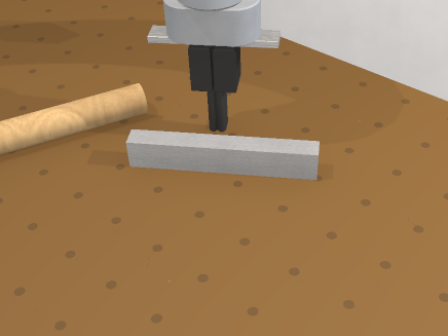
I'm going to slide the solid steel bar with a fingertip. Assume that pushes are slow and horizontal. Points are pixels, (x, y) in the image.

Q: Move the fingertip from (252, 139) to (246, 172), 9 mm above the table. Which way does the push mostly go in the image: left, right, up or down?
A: down

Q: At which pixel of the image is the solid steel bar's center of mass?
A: (222, 154)

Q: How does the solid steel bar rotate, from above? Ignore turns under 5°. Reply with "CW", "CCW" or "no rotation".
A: CW
